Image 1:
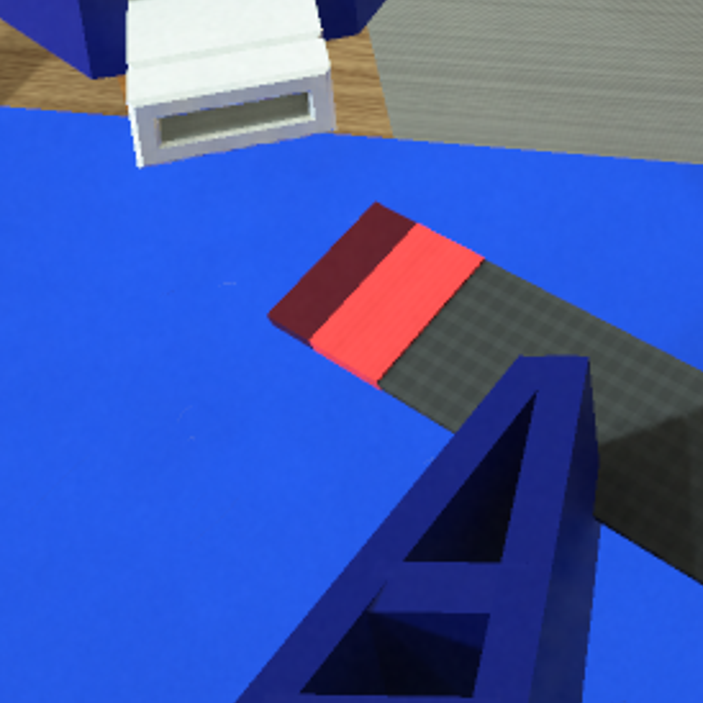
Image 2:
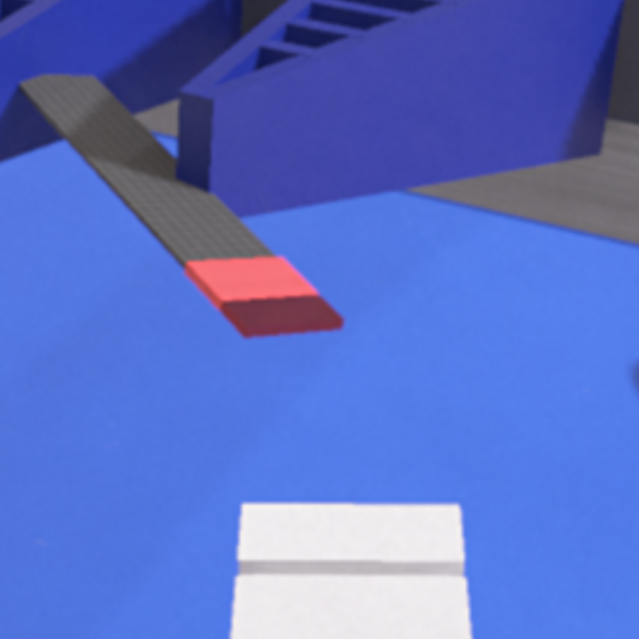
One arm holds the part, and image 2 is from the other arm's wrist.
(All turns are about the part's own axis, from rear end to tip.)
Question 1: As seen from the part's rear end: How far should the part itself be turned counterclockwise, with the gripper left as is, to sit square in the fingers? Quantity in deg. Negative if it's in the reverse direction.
-19
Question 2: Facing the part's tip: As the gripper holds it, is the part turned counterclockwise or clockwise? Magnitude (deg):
clockwise, 19°
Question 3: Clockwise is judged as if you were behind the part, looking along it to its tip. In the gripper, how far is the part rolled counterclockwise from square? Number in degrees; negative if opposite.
+19
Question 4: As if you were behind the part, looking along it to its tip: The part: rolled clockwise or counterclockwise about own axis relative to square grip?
counterclockwise
